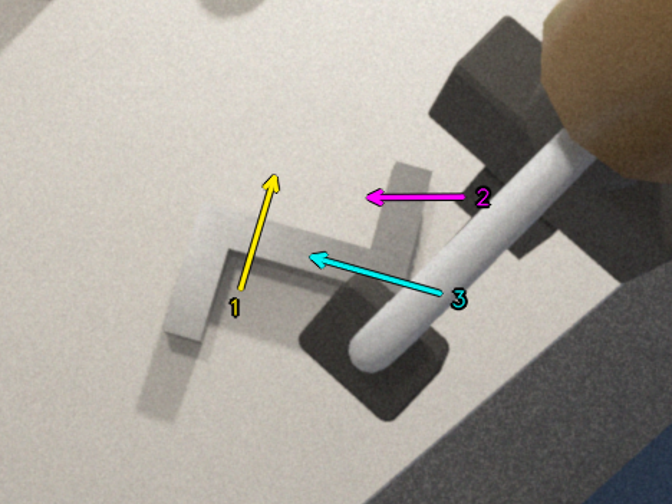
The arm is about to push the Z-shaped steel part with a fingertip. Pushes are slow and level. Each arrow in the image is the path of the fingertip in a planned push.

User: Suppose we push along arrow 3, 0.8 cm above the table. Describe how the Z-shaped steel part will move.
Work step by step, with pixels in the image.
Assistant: The push goes from (440, 293) to (312, 257).
In the image, it goes mostly left.
The center of mass is at (299, 252).
The push's line passes through the center of mass.
Pushing left, through the center of mass, slides it with almost no turn.
Answer: It slides along with almost no turn.
